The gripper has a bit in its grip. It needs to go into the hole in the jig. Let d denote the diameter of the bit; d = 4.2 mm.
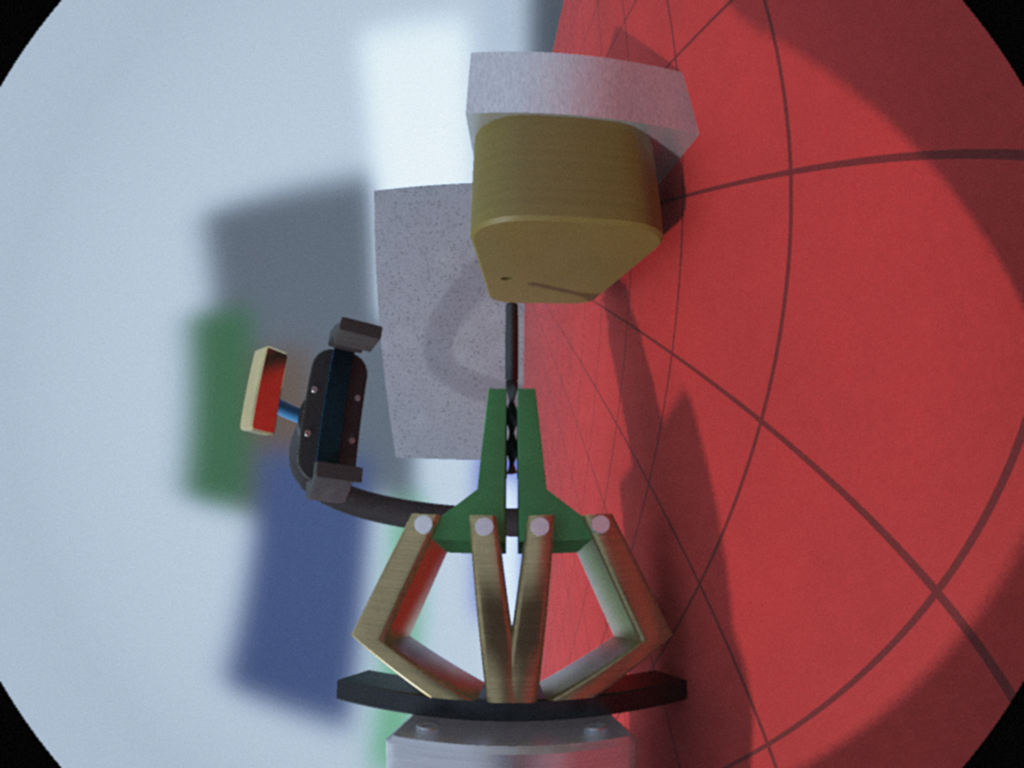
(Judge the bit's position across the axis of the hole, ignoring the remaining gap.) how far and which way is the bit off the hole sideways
1.3 mm right
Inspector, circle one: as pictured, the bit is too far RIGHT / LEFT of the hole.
Right
